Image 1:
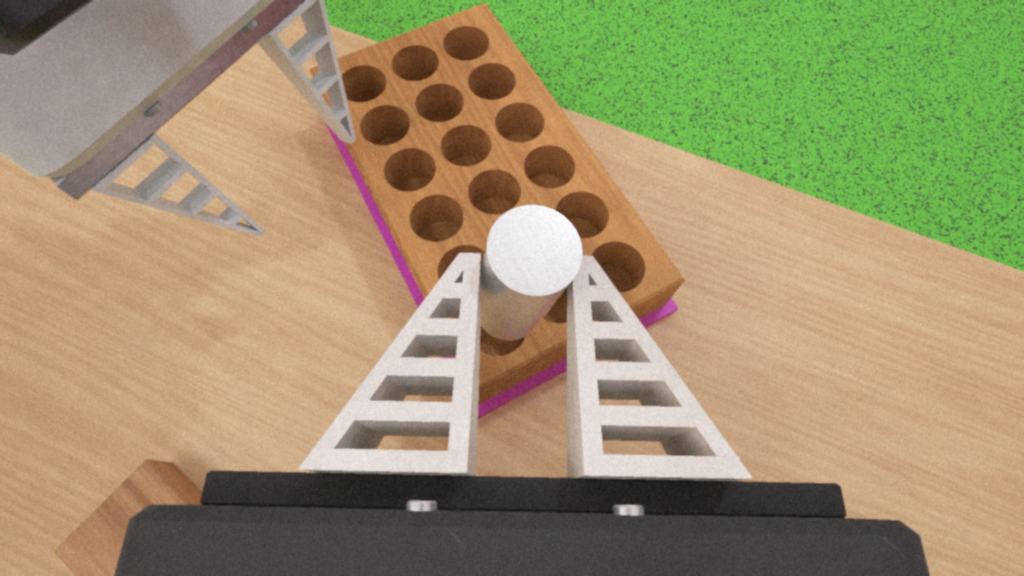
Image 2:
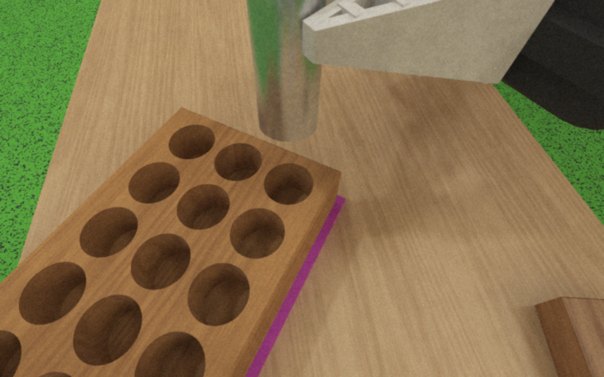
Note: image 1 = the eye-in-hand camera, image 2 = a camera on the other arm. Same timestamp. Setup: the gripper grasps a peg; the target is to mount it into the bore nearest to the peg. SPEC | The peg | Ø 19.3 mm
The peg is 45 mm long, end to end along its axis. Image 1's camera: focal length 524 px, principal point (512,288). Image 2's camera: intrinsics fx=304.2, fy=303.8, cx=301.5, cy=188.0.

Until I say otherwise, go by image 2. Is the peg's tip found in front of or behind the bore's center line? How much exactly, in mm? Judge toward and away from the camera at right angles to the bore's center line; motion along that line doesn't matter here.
Behind, 5 mm
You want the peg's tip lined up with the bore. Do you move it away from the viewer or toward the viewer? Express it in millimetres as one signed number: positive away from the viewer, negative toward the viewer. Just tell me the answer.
-5
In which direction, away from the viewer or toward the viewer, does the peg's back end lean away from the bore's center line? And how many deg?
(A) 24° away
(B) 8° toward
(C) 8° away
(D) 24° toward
C
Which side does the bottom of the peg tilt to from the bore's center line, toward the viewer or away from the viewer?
Toward
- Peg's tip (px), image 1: (508,306)
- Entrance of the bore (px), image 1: (497,327)
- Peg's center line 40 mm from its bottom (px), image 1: (530,258)
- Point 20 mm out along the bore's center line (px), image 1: (496,306)
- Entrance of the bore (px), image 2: (288,183)
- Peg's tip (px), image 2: (288,122)
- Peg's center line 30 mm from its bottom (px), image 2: (287,25)
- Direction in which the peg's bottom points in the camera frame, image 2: [-0.02, 0.65, 0.76]
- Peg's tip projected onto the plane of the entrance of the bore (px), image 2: (290,172)
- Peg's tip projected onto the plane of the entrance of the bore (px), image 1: (508,336)
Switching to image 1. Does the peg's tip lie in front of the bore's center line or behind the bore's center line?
In front
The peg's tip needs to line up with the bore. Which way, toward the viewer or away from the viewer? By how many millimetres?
Away, 3 mm
